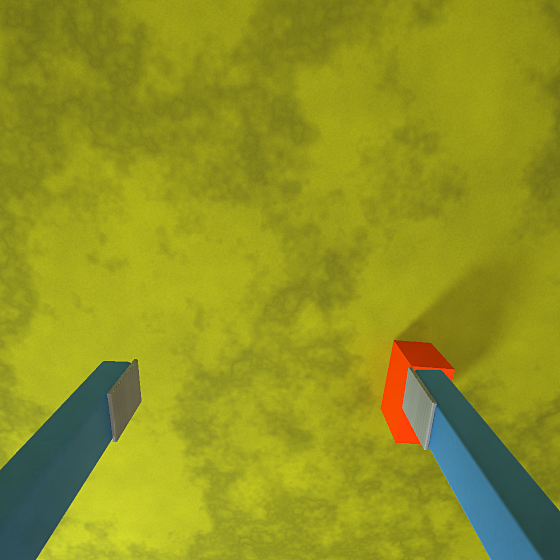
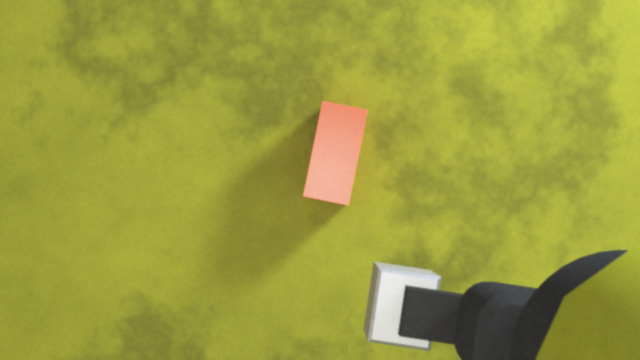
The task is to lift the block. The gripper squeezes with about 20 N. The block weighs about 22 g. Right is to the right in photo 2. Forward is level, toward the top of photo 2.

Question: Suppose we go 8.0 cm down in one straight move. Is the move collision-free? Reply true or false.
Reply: true
